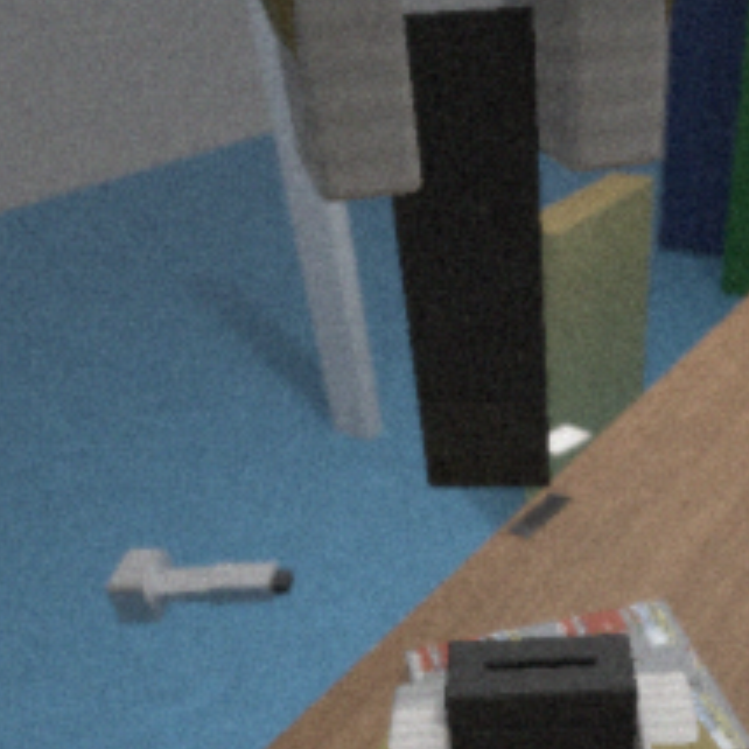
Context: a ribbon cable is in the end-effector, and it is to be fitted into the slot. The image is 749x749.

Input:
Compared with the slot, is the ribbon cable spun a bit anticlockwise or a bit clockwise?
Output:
clockwise

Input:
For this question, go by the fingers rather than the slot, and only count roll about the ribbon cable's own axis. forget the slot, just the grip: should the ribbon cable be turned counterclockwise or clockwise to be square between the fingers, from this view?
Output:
counterclockwise

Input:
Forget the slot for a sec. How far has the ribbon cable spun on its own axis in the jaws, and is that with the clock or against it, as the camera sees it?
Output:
22 degrees with the clock

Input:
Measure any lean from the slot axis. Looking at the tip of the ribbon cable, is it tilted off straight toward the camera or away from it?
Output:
Toward

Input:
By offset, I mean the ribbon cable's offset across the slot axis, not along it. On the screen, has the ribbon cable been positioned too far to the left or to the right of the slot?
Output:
It has been positioned too far to the left.

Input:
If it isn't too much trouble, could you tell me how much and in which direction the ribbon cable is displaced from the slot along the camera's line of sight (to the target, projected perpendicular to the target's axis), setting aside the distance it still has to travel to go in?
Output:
1.5 mm toward the camera
